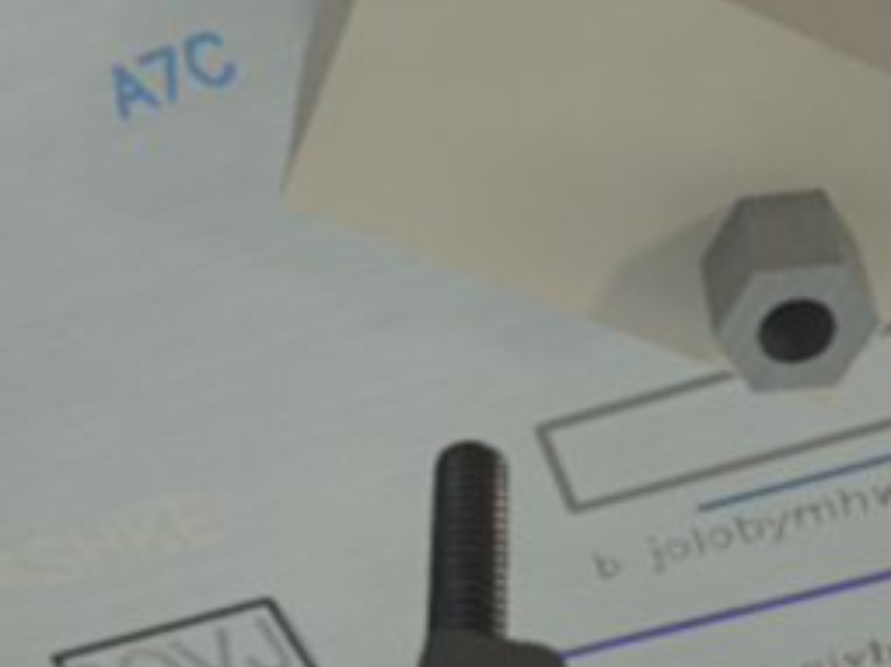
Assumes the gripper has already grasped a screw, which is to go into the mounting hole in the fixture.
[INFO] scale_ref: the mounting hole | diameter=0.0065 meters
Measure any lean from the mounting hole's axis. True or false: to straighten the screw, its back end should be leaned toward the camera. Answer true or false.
true

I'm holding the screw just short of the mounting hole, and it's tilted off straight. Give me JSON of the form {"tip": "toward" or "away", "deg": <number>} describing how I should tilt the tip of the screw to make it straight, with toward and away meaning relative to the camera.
{"tip": "away", "deg": 3}

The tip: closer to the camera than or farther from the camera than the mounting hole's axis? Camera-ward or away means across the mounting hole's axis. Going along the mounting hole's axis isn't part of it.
Closer

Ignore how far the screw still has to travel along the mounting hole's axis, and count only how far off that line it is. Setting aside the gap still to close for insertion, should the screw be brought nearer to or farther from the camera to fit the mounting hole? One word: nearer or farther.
farther

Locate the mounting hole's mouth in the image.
(796, 331)

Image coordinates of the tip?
(470, 466)

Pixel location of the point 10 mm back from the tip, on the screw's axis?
(467, 576)

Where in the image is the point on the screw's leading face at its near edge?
(464, 438)

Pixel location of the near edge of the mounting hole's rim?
(795, 298)

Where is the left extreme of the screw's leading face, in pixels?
(434, 470)

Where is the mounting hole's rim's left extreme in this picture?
(757, 337)

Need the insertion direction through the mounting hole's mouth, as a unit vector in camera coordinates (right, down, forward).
[0.01, -0.74, 0.67]

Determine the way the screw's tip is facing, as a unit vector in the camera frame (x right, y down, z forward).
[0.02, -0.78, 0.63]

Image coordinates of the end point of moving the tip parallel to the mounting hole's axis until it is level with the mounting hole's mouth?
(473, 221)
